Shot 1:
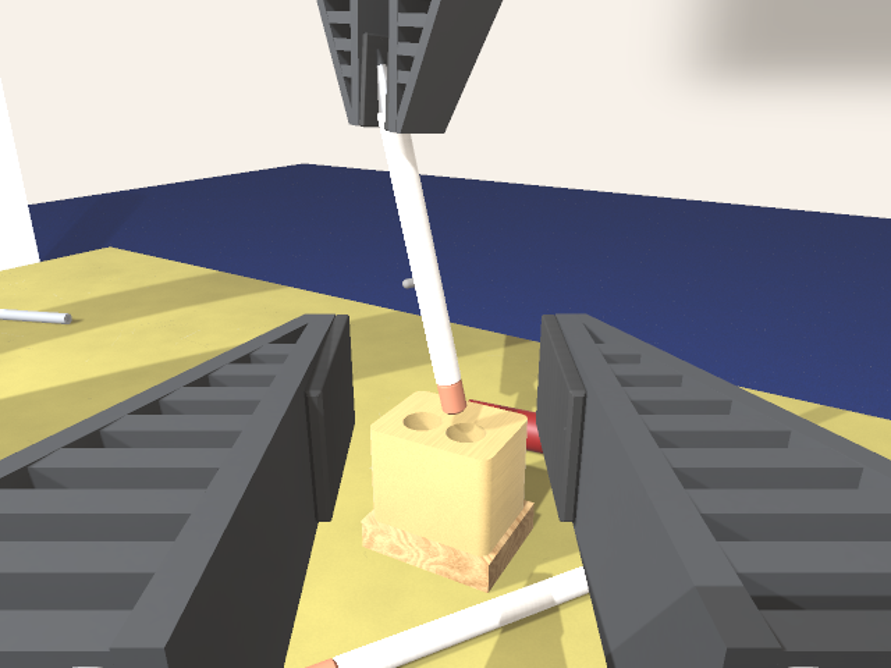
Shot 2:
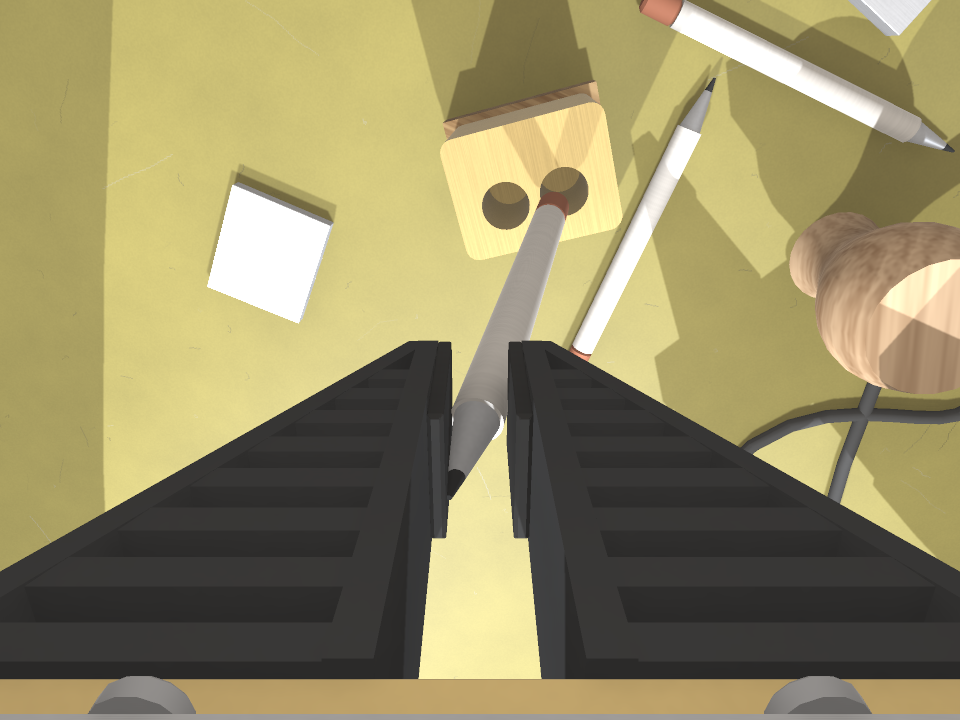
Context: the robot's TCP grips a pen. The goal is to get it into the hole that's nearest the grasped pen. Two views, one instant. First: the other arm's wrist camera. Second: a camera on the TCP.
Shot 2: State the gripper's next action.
Swing the pen's back end 9 deg right and 7 deg up in the image, pivoting on its leading end. Shift the pen 3 mm right and 2 mm up in the image. Then push it straight in.

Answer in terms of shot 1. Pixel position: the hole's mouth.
[466, 432]

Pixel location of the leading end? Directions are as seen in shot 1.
[455, 410]

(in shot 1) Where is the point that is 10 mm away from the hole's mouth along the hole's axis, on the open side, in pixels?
[466, 405]

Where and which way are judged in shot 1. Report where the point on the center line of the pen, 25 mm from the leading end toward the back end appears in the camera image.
[440, 340]

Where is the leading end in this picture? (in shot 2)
[554, 205]

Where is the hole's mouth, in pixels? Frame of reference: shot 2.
[564, 191]

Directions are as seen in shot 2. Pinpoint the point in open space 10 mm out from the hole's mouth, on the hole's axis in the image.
[566, 199]

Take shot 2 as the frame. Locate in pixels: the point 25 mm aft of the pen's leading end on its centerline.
[541, 240]

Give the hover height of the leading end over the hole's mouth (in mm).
8

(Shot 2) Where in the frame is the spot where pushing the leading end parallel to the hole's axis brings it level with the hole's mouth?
[553, 199]

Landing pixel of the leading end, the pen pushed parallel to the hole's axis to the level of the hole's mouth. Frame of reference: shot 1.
[455, 431]

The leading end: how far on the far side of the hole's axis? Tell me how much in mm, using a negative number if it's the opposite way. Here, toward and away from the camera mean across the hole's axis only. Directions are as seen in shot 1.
0

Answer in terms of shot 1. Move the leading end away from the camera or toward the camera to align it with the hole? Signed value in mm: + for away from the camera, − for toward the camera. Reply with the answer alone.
0

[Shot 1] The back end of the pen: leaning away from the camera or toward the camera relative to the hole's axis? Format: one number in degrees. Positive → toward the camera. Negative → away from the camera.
0
